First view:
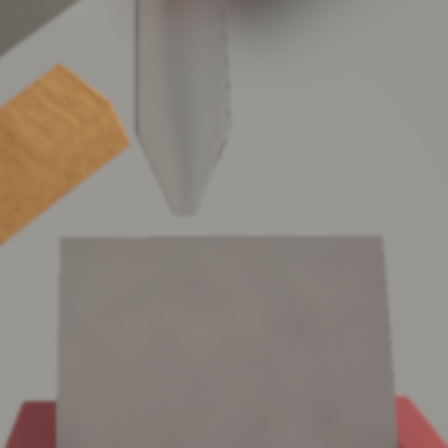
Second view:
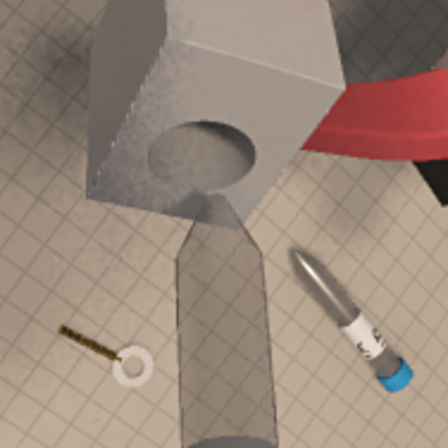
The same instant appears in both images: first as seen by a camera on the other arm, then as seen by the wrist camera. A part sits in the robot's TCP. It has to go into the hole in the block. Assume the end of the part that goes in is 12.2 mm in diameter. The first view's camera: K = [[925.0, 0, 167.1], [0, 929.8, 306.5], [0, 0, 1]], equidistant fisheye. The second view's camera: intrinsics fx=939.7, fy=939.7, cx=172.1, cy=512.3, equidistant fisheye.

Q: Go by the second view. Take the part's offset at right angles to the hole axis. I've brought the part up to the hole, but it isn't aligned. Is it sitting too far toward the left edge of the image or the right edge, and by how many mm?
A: The right edge, 1.6 mm
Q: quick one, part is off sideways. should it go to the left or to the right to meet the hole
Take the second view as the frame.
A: to the left
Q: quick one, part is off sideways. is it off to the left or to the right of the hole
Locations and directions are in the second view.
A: to the right
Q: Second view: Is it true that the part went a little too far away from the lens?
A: Yes
